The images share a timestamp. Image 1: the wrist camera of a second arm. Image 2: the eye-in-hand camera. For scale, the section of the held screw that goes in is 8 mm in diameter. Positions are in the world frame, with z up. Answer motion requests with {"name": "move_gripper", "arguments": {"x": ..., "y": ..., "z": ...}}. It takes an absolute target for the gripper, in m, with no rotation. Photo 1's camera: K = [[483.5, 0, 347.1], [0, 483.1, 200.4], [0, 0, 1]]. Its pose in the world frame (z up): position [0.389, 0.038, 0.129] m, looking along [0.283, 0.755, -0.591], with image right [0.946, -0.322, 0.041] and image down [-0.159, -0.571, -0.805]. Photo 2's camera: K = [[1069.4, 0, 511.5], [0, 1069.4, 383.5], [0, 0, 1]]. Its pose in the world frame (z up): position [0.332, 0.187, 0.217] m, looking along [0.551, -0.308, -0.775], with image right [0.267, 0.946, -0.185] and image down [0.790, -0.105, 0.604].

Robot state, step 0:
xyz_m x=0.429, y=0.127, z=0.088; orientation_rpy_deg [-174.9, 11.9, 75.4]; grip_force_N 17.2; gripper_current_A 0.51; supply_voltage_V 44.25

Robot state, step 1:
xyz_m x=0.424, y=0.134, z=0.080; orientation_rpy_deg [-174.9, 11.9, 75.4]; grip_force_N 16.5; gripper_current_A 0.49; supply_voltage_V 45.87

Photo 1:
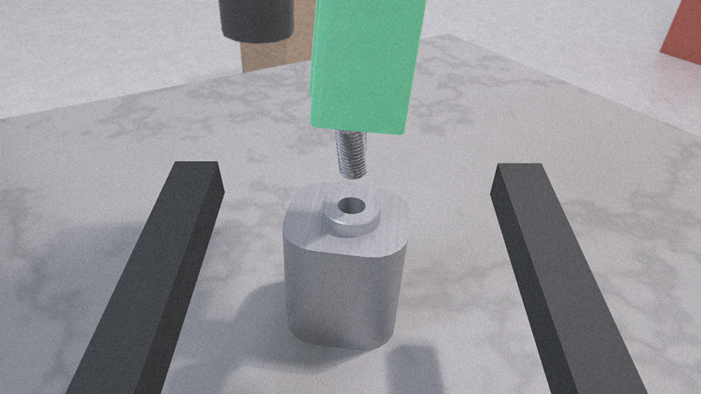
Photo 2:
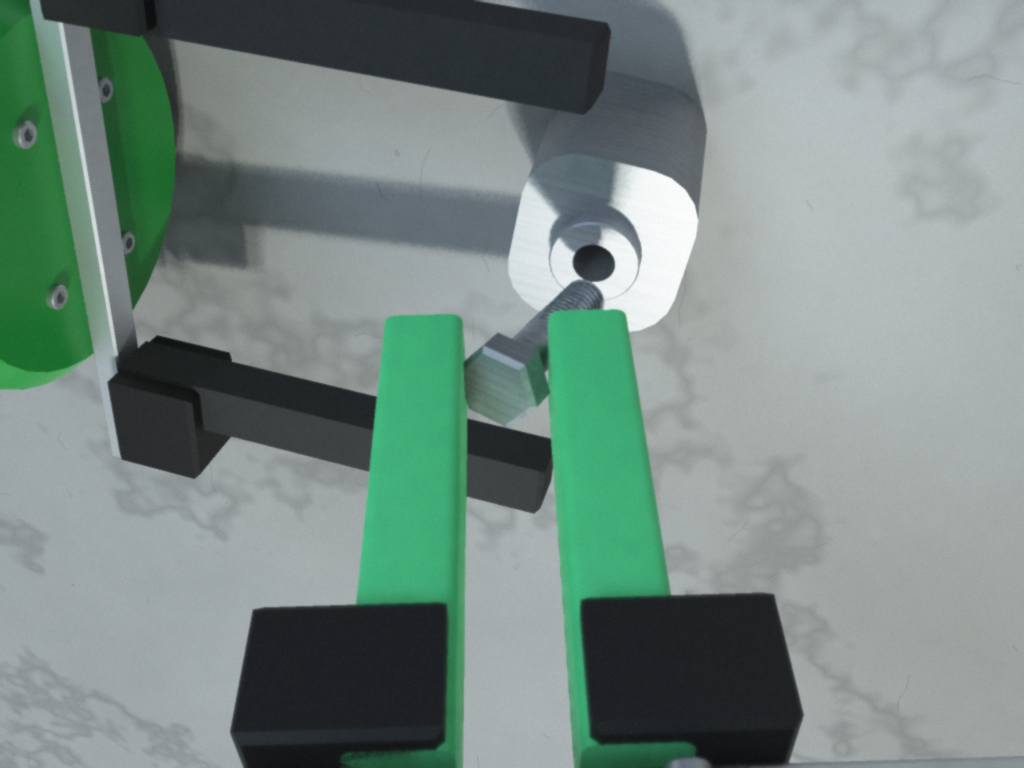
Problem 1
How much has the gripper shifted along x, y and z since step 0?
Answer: x=-0.005, y=0.007, z=-0.008
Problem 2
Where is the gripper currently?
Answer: x=0.424, y=0.134, z=0.080
